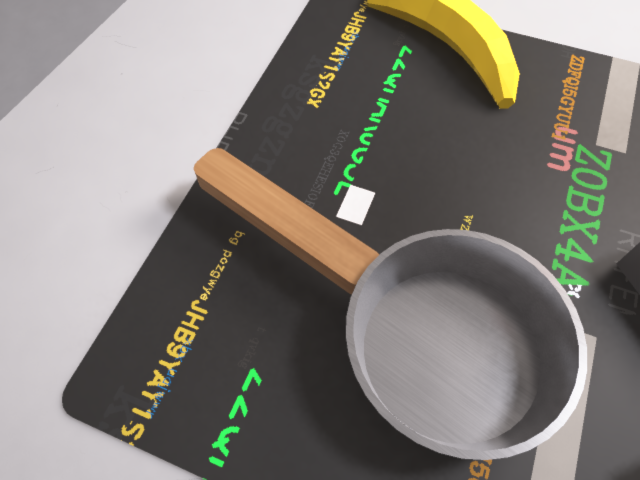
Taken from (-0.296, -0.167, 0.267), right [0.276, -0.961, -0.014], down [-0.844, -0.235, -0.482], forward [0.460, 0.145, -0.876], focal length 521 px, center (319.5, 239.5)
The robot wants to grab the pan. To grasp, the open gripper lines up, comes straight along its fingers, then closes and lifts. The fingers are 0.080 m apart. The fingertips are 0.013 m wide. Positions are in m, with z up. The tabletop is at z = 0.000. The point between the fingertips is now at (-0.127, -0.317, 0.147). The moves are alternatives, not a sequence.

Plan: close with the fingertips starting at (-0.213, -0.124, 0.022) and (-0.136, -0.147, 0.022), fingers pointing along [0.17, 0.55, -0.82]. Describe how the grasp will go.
It's held firmly, and lifts cleanly.

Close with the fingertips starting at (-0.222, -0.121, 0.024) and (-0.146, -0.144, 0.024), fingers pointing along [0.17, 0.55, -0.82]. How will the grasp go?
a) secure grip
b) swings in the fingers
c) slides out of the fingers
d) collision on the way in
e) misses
a

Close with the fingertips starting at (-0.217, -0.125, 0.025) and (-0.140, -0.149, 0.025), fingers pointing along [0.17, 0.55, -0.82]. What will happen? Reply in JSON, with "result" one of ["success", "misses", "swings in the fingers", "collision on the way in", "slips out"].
{"result": "success"}
